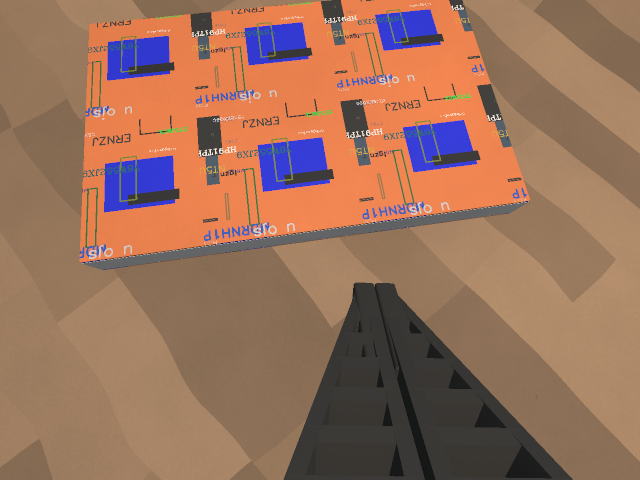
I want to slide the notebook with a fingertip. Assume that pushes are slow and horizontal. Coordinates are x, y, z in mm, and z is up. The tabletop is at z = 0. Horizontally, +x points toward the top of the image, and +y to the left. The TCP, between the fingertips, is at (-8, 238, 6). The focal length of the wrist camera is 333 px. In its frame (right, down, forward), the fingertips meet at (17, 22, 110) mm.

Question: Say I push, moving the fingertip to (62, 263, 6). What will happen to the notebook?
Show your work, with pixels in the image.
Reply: The push goes from (371, 305) to (298, 120).
In the image, it goes mostly up.
The center of mass is at (295, 117).
The push's line passes through the center of mass.
Pushing up, through the center of mass, slides it with almost no turn.
Answer: It slides along with almost no turn.
